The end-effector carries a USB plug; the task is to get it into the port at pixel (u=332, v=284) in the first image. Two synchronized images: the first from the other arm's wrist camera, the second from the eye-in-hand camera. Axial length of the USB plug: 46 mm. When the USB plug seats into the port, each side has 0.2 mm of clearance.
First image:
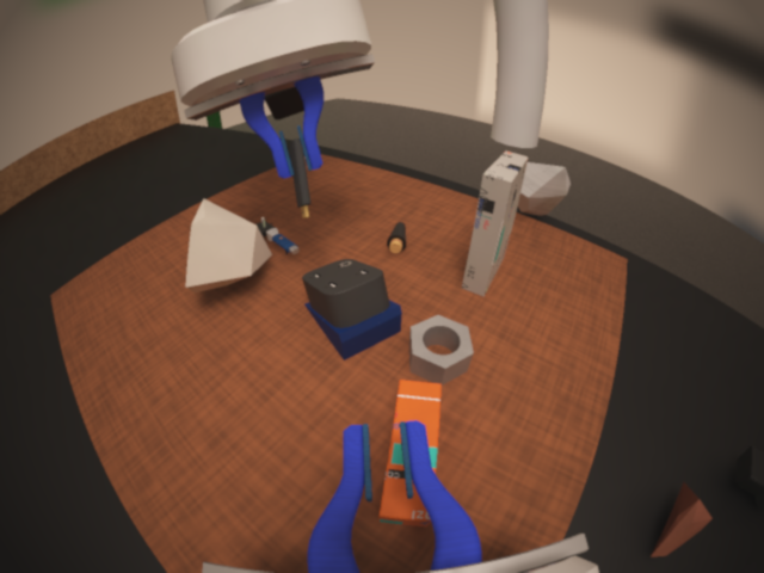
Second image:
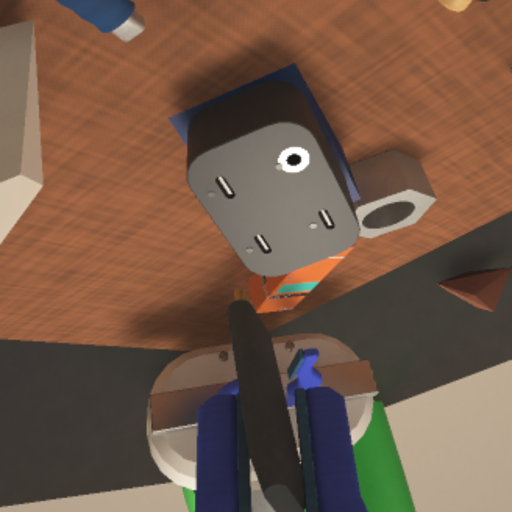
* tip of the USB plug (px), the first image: [306, 217]
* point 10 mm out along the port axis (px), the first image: [328, 267]
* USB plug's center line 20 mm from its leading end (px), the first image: [300, 183]
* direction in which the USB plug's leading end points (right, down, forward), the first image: [0.14, 0.97, 0.21]
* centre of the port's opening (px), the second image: [262, 244]
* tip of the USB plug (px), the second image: [244, 301]
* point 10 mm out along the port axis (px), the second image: [265, 270]
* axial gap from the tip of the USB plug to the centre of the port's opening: 36.1 mm
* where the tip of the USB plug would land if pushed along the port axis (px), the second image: [237, 193]
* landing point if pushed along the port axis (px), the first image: [321, 275]

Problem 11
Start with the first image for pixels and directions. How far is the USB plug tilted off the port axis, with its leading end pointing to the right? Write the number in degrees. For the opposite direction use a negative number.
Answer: -5

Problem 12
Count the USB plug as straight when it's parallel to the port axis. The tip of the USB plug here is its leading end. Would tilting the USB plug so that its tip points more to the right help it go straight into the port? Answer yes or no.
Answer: yes

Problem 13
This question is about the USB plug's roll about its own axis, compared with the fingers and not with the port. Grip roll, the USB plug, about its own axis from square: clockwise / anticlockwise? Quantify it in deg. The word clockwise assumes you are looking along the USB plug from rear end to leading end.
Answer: anticlockwise, 21 deg

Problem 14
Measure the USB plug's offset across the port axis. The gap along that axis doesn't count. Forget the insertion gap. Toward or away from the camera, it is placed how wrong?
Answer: Too far away from the camera

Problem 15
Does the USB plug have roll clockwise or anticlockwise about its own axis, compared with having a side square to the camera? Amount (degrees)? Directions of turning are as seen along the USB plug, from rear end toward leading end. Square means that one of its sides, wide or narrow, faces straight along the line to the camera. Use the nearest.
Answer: Can't tell exactly from this view: somewhere between 3 deg clockwise and 36 deg anticlockwise. I'd look again from closer, or from another side.

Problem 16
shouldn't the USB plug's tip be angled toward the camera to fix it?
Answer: no

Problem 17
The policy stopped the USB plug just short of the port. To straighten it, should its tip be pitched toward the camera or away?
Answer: Its tip should be pitched away from the camera.

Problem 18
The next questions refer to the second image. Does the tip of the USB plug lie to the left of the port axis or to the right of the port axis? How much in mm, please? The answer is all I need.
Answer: left, 5.8 mm

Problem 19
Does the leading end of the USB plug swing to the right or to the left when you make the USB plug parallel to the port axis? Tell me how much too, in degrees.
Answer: right, 5 deg

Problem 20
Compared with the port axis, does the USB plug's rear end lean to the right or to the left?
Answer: right
